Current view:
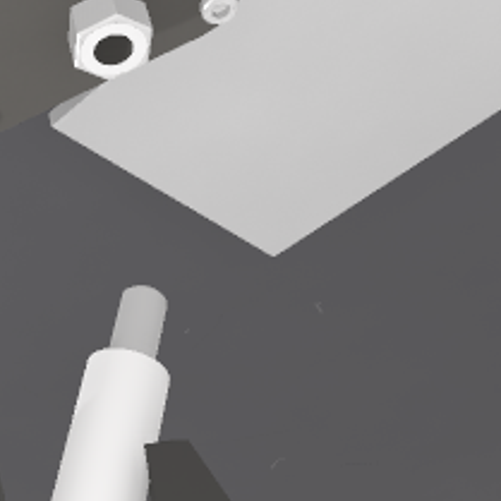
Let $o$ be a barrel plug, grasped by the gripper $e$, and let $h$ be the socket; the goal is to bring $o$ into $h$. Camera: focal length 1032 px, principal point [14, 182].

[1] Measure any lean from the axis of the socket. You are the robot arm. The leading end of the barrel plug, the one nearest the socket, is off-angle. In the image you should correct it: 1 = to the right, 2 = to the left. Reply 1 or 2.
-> 2
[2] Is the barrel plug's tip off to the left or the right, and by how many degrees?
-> The right, 22°
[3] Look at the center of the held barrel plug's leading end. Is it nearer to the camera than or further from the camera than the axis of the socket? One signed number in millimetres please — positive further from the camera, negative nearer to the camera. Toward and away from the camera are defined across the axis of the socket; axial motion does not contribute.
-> 0.5
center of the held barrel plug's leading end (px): [145, 294]
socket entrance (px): [113, 49]
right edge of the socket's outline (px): [133, 44]
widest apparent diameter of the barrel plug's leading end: 32 px
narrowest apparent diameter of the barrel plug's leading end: 18 px
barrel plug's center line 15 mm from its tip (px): [121, 402]
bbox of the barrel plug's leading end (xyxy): [130, 285, 161, 303]
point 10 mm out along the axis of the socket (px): [125, 95]
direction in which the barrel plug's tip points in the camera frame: [0.26, -0.74, 0.61]
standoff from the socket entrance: 43.7 mm
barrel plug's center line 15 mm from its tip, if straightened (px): [171, 402]
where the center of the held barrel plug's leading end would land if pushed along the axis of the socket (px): [89, 58]
